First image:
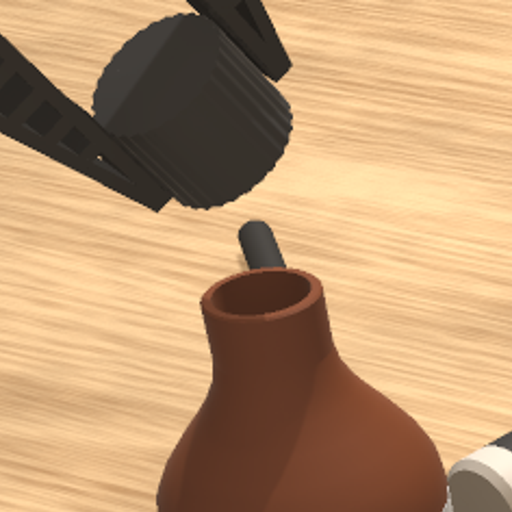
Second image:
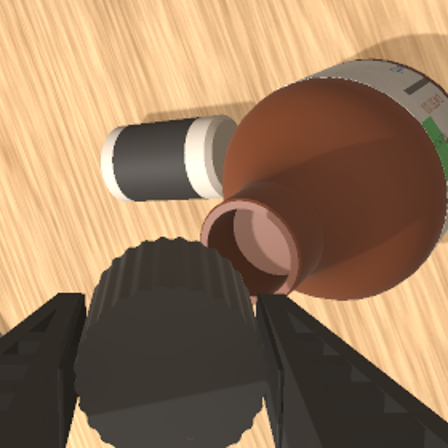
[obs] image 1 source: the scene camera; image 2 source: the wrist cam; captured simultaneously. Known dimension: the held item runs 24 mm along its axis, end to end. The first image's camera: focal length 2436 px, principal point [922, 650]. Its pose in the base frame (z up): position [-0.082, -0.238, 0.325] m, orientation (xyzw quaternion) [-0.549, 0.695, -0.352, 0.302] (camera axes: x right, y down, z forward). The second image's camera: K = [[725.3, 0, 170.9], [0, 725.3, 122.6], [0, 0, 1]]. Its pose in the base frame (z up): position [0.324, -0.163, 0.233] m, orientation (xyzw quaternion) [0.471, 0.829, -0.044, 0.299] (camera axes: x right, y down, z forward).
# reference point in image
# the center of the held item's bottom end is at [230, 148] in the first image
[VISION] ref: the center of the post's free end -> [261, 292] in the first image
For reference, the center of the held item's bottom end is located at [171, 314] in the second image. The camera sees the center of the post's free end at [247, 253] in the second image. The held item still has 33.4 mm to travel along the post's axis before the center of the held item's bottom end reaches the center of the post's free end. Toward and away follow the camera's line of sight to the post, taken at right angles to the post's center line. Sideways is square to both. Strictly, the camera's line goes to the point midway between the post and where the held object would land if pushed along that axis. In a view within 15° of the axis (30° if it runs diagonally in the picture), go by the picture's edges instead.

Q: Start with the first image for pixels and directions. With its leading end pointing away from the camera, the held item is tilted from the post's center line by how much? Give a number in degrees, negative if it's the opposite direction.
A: +18
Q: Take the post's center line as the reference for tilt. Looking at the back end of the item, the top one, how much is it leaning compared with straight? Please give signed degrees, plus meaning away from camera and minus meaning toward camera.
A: -18°
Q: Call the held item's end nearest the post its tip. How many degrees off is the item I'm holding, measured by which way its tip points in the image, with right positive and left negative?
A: 28°
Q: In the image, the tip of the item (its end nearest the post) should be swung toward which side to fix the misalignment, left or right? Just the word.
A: left
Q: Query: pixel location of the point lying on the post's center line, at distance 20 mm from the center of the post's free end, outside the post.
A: [243, 207]
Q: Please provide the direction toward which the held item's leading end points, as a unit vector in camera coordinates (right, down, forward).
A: [0.39, 0.45, 0.80]
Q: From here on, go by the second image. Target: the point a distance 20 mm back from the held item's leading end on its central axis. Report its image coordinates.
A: [170, 365]
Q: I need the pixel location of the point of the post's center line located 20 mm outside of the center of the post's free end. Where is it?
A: [204, 287]
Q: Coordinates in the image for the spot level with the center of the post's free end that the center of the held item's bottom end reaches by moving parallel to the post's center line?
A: [248, 252]
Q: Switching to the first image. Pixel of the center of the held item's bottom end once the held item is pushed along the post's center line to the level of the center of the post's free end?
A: [260, 293]
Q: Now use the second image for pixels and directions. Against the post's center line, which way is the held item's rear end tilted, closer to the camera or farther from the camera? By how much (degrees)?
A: Closer, 27°
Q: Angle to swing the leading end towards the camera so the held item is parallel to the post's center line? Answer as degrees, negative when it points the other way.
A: +27
